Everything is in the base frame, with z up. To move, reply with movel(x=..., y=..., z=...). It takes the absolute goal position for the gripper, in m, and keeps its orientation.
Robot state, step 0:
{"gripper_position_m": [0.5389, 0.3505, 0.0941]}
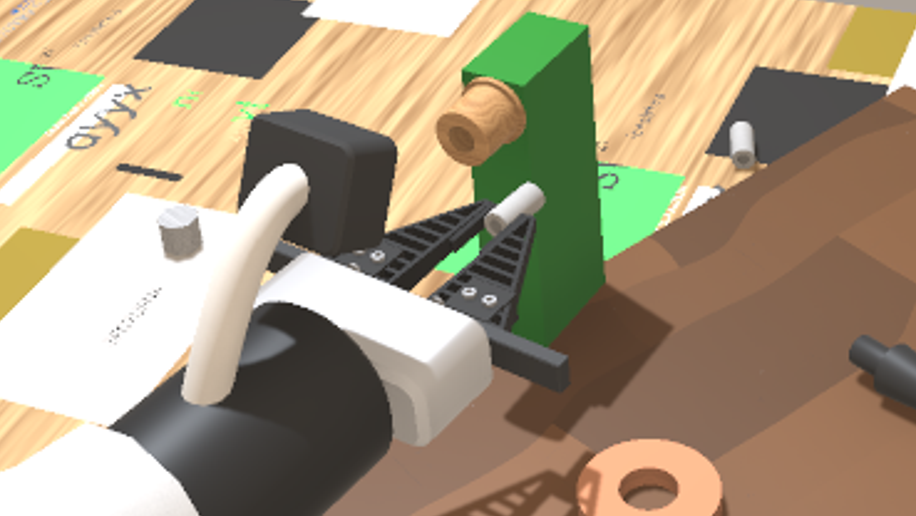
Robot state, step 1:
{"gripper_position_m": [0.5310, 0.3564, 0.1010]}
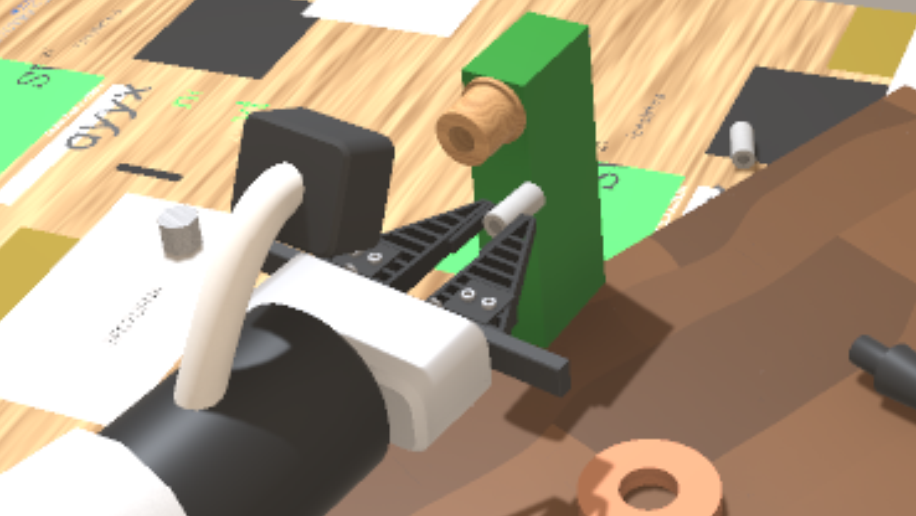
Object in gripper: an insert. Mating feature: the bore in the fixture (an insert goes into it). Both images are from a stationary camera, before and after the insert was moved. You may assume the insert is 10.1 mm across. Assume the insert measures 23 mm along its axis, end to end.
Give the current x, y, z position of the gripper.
[0.5310, 0.3564, 0.1010]
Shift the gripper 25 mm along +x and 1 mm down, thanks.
movel(x=0.5560, y=0.3564, z=0.1000)
